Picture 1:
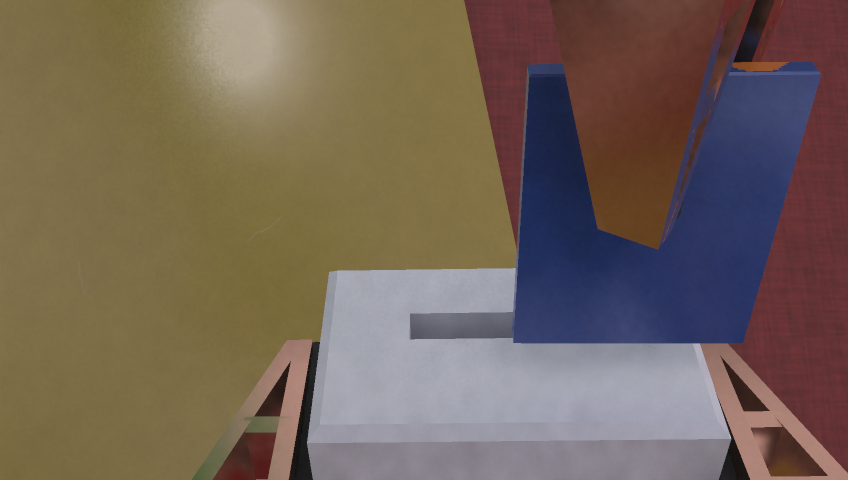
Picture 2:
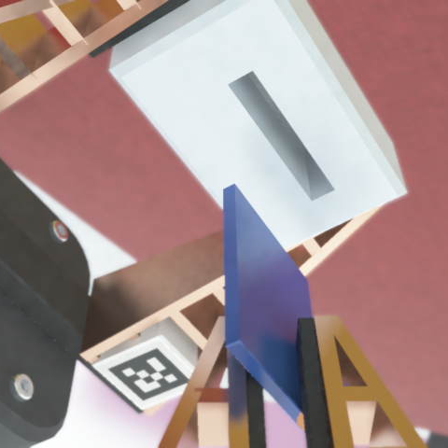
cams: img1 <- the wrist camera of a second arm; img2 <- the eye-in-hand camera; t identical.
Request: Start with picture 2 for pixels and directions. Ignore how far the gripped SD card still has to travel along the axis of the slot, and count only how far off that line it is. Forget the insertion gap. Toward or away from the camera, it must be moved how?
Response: Toward the camera
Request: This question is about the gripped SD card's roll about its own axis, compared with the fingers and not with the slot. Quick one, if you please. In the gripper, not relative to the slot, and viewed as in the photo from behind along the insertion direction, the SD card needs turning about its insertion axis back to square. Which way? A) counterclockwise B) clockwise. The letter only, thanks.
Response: B
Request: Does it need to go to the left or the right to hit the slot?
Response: right
